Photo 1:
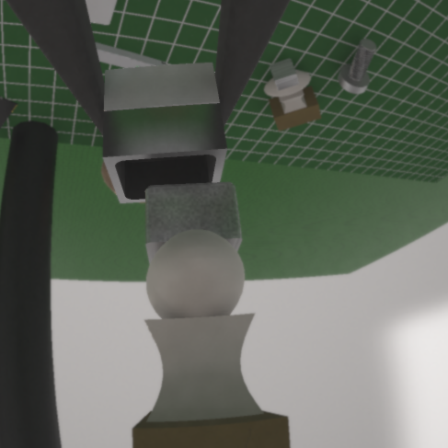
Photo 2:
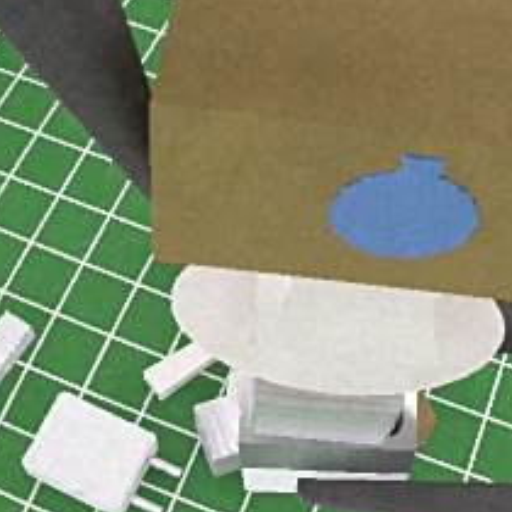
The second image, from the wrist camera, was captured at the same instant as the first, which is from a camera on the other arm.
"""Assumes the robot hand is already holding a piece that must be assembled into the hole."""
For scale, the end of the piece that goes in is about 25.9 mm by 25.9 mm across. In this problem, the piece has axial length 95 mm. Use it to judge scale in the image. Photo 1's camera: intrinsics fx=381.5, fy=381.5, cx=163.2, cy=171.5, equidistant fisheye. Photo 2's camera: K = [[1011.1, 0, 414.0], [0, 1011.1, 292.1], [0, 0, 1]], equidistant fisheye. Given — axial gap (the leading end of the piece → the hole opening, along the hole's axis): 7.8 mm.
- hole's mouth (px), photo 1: (166, 179)
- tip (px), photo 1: (189, 203)
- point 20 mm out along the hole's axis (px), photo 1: (171, 240)
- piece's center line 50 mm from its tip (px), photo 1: (199, 367)
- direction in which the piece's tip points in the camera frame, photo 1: [-0.03, -0.85, 0.53]
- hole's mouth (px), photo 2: (330, 364)
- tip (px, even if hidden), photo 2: (319, 378)
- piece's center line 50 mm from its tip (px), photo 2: (363, 240)
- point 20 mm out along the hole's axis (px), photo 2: (334, 320)
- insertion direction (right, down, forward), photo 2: [-0.11, 0.47, 0.88]
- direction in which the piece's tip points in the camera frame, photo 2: [-0.21, 0.48, 0.85]
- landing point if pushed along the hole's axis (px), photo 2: (318, 393)
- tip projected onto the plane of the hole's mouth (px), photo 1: (186, 180)
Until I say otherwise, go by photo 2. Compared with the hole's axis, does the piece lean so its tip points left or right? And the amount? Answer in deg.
left, 6°
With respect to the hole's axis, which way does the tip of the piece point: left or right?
left
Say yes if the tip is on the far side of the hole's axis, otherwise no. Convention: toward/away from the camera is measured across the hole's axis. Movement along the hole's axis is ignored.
no
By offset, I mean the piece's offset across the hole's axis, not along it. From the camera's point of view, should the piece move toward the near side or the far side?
Toward the far side.
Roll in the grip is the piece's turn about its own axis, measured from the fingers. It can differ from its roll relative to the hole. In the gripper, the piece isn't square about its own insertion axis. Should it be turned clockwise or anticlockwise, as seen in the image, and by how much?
anticlockwise, 3°
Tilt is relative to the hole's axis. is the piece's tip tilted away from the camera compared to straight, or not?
no
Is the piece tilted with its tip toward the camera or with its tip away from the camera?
It's tilted 2° with its tip toward the camera.
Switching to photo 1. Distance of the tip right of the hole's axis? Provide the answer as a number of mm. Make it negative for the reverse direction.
6.3
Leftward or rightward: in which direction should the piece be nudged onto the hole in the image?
Leftward
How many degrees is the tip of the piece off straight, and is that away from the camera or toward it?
6°, away from the camera
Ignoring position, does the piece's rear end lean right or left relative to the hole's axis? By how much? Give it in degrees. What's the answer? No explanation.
left, 1°
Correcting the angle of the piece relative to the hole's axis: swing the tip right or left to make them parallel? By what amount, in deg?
left, 1°
